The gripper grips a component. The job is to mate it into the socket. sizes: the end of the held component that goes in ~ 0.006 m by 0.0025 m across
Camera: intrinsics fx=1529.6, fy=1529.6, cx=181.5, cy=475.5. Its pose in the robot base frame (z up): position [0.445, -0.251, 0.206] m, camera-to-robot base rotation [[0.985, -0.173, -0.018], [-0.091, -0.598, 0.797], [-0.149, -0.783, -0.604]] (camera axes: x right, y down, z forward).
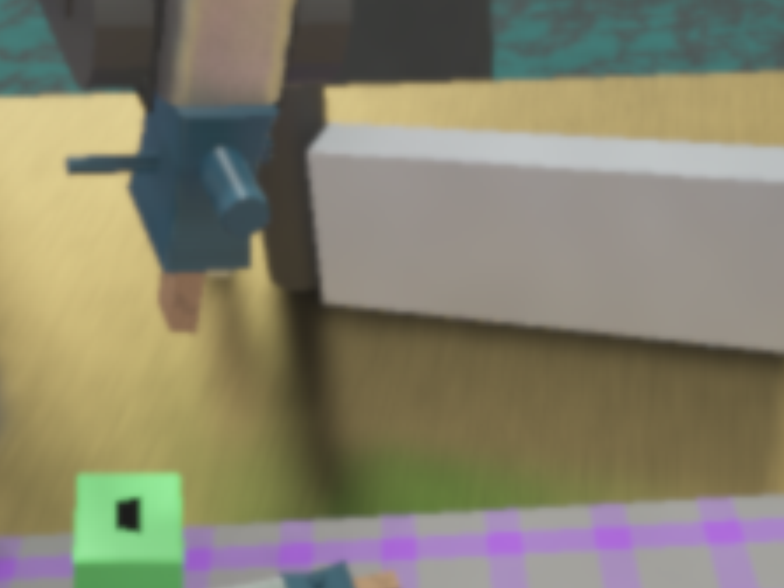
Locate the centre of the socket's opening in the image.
(128, 514)

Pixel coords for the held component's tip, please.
(175, 316)

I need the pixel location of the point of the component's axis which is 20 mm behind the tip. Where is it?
(201, 123)

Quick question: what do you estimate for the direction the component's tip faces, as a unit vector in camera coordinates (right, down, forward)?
[-0.11, 0.74, 0.66]

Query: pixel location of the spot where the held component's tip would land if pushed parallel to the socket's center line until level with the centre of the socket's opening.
(170, 518)

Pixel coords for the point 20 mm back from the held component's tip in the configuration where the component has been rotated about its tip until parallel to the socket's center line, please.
(180, 112)

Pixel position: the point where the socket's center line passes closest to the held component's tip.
(129, 312)

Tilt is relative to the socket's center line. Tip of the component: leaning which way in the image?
Left

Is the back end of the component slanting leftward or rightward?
It slants rightward.

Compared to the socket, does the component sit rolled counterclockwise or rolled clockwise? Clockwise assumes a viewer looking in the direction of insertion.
counterclockwise

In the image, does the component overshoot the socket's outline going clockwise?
No.

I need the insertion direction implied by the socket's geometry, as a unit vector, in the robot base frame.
[-0.17, 0.00, -0.99]

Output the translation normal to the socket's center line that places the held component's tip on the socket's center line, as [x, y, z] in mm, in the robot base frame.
[-4.1, 1.0, 0.7]

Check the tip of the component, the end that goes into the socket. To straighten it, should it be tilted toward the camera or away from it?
Toward the camera

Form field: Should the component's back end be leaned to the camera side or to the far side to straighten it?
The back end should be leaned 5° to the far side.

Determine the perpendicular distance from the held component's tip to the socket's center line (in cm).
0.43
